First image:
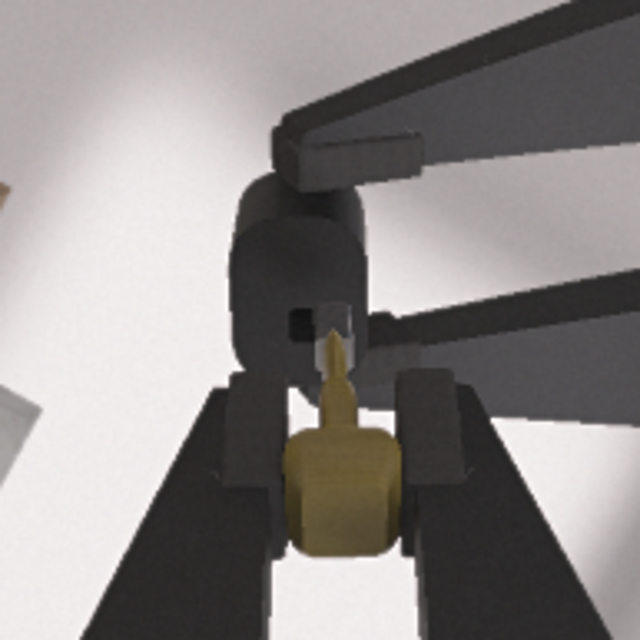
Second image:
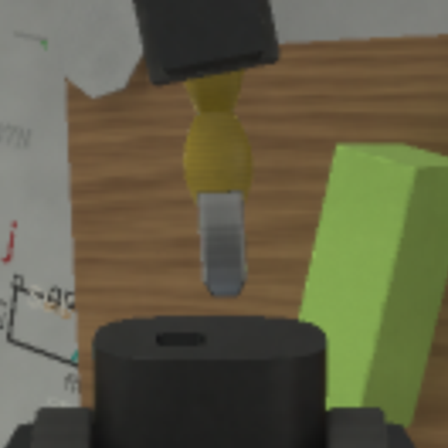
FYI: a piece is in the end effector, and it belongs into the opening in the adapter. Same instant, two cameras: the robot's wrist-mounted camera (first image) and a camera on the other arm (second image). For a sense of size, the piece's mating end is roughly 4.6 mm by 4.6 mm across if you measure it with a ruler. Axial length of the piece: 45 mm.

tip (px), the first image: [331, 311]
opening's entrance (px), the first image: [308, 326]
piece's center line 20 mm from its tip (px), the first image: [336, 393]
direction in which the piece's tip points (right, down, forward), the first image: [-0.05, -0.56, 0.83]
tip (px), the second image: [225, 293]
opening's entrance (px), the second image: [180, 339]
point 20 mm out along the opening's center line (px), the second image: [179, 153]
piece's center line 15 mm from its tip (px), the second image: [217, 150]
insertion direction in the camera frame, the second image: [0.00, 0.94, 0.34]
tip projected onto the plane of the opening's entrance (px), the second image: [225, 347]
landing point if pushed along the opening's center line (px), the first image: [331, 293]

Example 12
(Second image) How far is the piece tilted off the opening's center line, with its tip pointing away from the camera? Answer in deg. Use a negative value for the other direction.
2

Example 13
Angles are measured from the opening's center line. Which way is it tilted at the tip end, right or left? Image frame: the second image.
right

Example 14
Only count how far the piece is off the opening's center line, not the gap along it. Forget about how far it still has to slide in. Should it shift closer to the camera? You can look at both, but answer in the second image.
No

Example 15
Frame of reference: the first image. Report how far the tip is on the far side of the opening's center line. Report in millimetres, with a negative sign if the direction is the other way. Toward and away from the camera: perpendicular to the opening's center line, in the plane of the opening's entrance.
-5

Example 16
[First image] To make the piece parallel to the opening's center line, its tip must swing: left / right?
right
